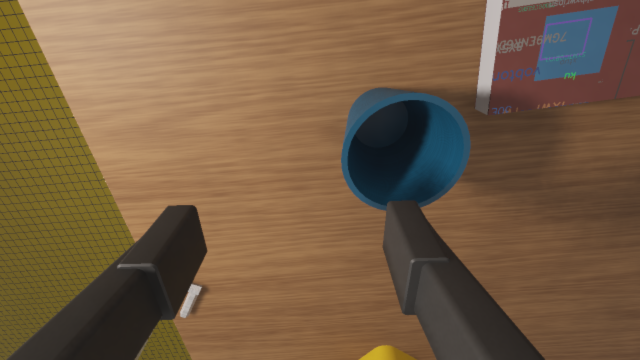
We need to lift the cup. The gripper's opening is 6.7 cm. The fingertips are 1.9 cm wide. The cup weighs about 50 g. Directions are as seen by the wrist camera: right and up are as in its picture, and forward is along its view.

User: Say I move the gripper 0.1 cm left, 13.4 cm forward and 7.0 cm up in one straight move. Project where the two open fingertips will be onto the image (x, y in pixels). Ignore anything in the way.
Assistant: (266, 117) and (346, 115)

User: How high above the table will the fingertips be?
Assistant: -1.5 cm

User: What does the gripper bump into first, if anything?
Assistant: The cup
